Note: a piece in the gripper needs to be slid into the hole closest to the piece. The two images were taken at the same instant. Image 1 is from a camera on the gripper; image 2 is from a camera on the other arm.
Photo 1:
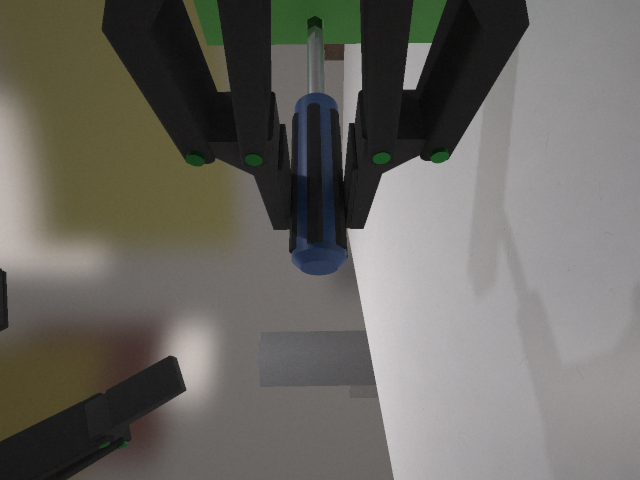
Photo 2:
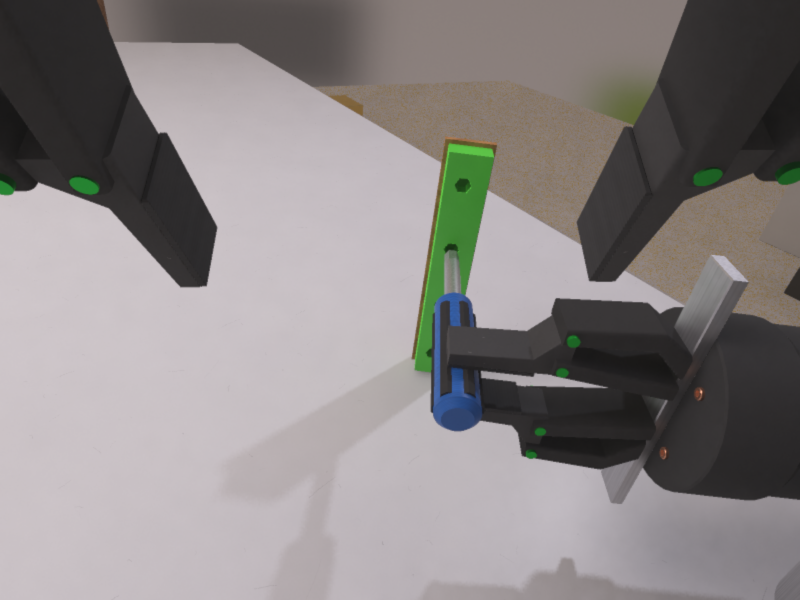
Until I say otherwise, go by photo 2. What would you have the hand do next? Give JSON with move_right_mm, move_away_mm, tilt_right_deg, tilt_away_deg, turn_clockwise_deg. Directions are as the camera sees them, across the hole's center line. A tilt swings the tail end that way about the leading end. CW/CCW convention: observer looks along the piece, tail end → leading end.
{"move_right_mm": 0.0, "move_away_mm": 0.0, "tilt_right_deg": 0, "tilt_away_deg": 0, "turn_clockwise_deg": 0}
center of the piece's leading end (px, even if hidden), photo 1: [315, 33]
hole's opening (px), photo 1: [314, 24]
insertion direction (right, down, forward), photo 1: [-0.01, -0.89, 0.45]
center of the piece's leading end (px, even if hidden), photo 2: [451, 255]
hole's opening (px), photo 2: [451, 249]
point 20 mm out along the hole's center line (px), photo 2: [451, 267]
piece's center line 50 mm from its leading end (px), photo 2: [453, 305]
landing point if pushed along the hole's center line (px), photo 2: [451, 249]
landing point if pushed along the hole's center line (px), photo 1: [315, 24]

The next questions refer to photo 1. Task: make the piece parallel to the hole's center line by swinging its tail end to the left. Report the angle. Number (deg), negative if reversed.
0

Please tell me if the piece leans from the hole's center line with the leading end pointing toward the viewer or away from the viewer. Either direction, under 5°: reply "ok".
ok
